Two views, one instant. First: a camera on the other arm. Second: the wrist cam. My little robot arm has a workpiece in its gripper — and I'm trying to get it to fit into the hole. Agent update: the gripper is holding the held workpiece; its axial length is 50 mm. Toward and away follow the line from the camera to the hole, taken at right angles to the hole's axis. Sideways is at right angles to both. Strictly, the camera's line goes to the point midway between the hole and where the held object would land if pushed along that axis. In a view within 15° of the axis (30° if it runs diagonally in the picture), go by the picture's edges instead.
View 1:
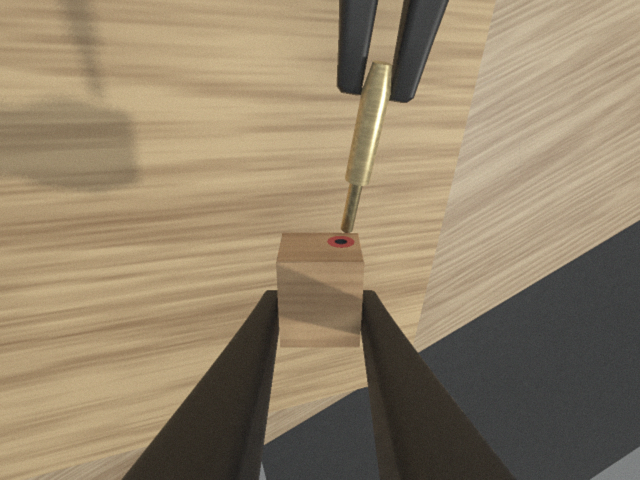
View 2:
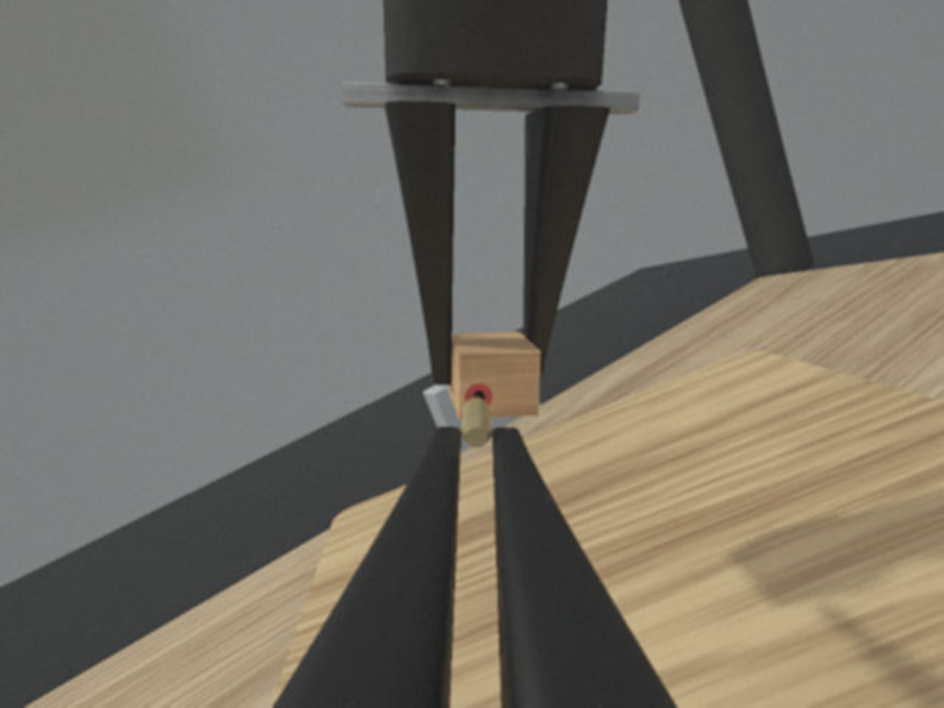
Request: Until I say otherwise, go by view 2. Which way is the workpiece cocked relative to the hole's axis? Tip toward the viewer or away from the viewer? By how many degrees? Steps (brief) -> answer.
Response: Tip at (475, 400)
50 mm back along its center line: (477, 437)
If it were straight, that would be at (508, 469)
The difference has a component of 40.9 px toward the viewer
At about 4.08 px/mm, that's 40.9 / 4.08 = 10.0 mm
Its tail end leans asin(10.0 / 50) = 12° that way, so its tip points away from the viewer
Answer: Away, 12 degrees
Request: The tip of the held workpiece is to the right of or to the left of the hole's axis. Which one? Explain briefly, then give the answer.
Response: Tip at (475, 400), hole at (478, 396)
Gap along the axis ≈ 3.8 mm
Pushed straight in, it lands at (473, 396)
Its miss has a component of 4.6 px to the left
Scale that way ≈ 3.18 px/mm
Offset = 4.6 / 3.18 = 1.4 mm
Answer: Left
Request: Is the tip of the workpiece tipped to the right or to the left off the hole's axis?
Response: Right
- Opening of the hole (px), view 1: (340, 241)
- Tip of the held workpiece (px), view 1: (346, 230)
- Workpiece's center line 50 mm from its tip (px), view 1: (382, 63)
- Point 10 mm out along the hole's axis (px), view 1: (341, 212)
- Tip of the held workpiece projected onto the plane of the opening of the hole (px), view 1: (345, 241)
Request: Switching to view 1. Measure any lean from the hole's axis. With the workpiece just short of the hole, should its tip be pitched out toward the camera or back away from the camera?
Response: Out toward the camera
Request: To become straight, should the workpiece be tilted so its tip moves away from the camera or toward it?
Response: It should be tilted so its tip moves toward the camera.
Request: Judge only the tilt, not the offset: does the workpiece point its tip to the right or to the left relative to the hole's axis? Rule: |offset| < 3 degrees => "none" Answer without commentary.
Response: Left
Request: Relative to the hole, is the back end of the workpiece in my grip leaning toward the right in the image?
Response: Yes
